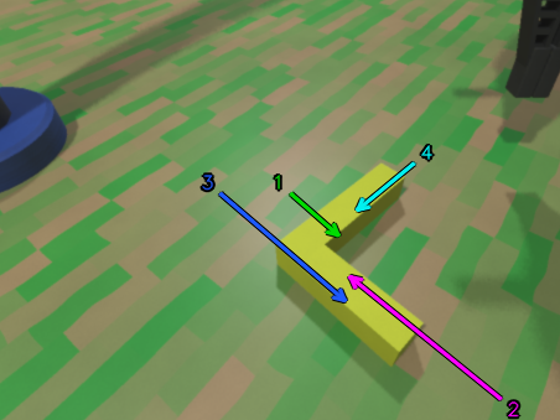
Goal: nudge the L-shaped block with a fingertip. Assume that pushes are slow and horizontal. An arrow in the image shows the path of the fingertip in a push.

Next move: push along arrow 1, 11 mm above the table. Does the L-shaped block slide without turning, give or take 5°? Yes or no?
Yes
